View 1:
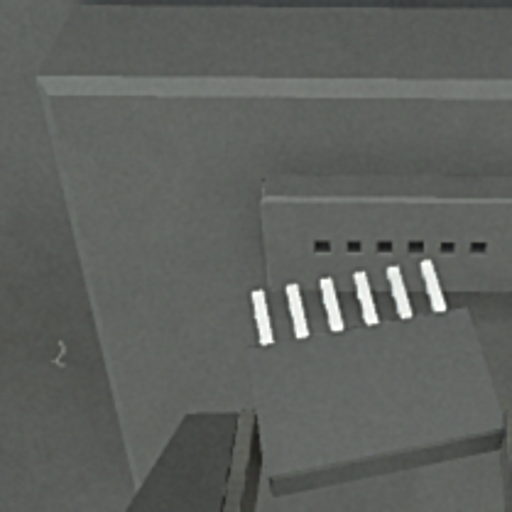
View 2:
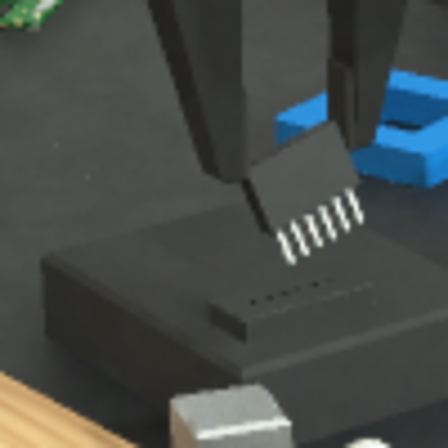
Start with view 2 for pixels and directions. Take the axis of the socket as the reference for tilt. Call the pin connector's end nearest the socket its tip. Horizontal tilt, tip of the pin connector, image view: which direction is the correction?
Left
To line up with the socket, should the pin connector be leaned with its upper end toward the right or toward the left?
Its upper end should be leaned toward the right.
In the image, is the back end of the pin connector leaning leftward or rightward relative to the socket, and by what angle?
Leftward, 21°
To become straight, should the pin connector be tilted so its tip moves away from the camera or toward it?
It should be tilted so its tip moves away from the camera.
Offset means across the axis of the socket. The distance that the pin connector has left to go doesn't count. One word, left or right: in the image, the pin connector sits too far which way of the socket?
right
